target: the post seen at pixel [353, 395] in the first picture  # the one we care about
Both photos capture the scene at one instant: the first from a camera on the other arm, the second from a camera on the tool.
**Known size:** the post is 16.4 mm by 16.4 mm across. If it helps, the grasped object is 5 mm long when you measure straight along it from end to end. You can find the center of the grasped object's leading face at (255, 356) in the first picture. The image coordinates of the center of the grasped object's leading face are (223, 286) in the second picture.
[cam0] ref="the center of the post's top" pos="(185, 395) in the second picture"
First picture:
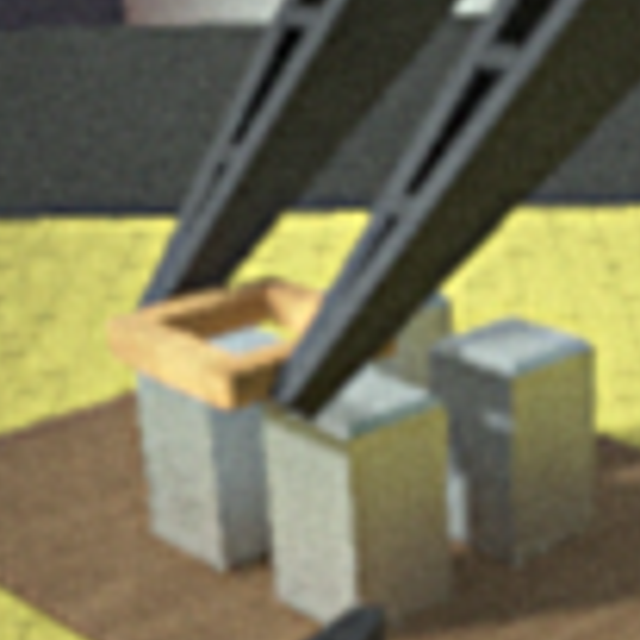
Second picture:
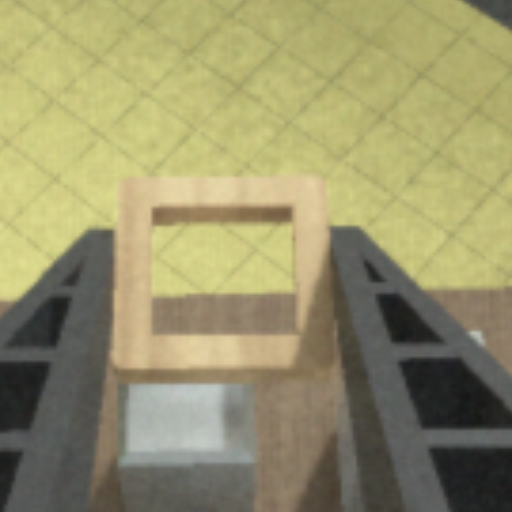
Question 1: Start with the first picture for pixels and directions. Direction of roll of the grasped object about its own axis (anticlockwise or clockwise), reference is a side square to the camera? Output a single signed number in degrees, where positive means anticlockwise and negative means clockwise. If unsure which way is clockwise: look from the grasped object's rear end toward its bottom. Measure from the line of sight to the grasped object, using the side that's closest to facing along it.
+35
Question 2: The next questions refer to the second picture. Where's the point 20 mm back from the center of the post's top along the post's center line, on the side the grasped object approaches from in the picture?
(180, 324)
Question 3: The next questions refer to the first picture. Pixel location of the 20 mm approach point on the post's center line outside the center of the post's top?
(344, 241)
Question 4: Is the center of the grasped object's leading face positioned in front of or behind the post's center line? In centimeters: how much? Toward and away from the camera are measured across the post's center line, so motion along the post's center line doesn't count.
0.3 cm in front
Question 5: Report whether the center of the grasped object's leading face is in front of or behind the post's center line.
in front
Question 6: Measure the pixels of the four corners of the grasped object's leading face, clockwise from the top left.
(107, 357), (275, 308), (402, 356), (231, 413)
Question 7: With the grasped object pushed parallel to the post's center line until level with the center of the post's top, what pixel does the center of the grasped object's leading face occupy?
(259, 409)
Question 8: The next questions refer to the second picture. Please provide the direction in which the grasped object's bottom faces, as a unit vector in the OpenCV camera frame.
[0.03, 0.54, 0.84]
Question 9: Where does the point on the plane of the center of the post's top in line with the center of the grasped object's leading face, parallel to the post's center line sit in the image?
(223, 311)
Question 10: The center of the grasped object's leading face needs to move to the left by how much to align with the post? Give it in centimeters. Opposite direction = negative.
+0.5
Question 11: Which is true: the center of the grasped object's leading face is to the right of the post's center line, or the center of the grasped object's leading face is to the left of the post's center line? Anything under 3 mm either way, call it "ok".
right
